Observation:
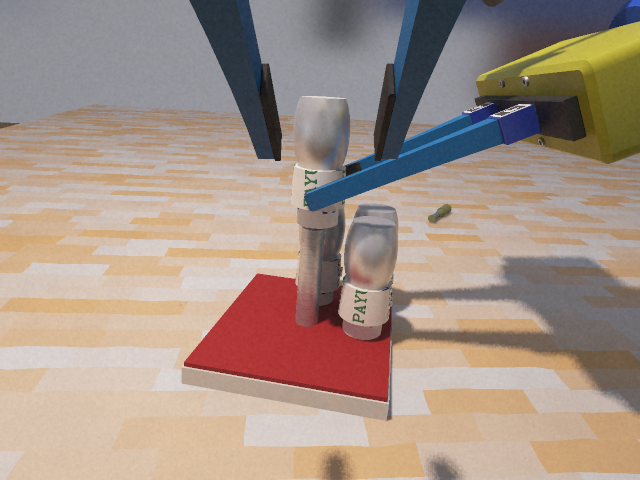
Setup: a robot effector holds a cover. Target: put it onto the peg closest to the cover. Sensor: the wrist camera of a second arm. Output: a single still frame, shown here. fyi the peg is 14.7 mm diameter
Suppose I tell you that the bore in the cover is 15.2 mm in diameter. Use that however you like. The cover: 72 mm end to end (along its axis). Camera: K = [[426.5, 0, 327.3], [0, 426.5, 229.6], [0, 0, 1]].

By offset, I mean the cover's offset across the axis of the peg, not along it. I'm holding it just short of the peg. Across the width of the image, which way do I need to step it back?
To the left.
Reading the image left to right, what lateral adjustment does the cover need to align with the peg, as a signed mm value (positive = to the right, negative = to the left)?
-1.9 mm
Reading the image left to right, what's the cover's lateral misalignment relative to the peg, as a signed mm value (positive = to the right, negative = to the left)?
+1.9 mm
